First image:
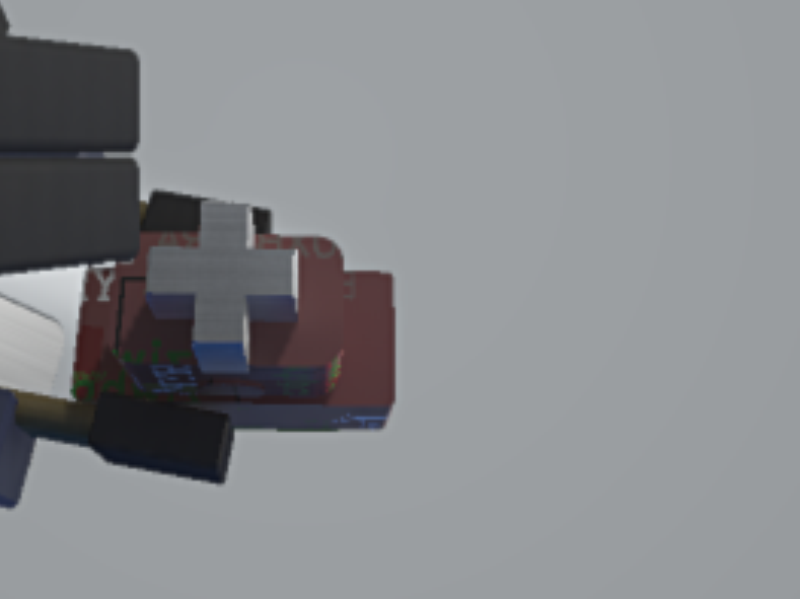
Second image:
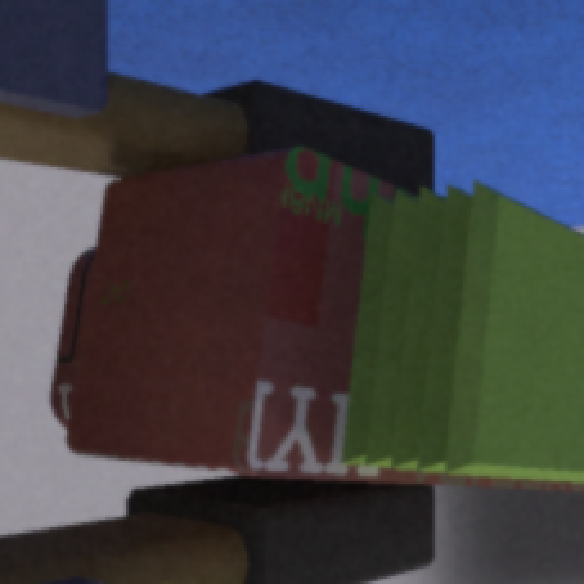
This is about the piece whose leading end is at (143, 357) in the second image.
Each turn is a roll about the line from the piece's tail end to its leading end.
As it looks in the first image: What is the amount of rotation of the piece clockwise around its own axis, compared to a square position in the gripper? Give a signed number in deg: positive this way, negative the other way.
-8.9

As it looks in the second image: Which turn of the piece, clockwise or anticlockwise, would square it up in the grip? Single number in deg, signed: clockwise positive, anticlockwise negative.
-8.9

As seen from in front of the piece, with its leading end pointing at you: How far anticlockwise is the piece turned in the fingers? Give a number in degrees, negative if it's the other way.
8.9

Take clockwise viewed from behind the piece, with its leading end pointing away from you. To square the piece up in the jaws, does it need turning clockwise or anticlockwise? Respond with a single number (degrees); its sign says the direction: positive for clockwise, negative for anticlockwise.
-8.9
